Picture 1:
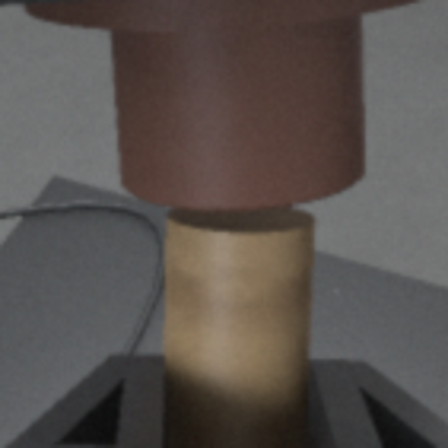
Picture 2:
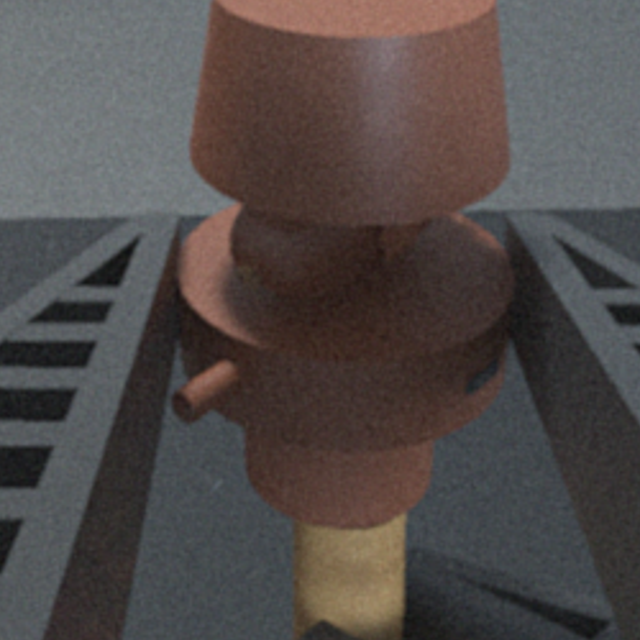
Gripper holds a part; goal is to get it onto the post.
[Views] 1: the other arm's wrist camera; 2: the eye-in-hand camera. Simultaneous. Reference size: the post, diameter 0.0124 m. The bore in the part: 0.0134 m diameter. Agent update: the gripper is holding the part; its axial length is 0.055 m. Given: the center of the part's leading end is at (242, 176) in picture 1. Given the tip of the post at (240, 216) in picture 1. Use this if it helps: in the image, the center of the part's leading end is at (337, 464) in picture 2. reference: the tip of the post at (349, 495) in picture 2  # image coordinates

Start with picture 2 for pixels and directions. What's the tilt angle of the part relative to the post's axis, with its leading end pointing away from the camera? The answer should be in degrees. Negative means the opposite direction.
+6
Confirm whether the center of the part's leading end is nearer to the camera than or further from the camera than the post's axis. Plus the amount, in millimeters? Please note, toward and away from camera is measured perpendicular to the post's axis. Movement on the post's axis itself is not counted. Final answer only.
1.2 mm further
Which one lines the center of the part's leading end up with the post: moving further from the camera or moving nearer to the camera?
Nearer
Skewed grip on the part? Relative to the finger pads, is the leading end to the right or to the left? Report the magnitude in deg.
1° left
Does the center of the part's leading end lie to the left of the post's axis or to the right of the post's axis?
Left
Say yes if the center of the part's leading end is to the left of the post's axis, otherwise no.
Yes
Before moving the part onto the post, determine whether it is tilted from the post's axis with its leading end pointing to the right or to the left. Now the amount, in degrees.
1° left
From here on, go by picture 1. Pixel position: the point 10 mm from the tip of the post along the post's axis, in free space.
(244, 97)
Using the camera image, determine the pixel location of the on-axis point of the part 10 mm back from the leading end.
(236, 59)
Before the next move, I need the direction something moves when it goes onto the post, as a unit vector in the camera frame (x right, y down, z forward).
[0.00, 0.98, 0.22]
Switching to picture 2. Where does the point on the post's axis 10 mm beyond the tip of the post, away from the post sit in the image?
(350, 415)
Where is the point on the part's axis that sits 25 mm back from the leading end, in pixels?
(343, 269)
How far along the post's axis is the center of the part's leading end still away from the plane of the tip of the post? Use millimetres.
3.1 mm
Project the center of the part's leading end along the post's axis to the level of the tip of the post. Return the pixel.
(337, 488)
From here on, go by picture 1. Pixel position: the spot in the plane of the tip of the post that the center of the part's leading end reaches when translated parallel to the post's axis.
(241, 212)
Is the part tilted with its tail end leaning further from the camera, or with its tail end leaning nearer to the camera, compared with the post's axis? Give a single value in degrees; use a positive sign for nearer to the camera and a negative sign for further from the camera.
+5
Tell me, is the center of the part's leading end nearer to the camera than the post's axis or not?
No
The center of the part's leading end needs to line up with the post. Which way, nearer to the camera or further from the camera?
Nearer
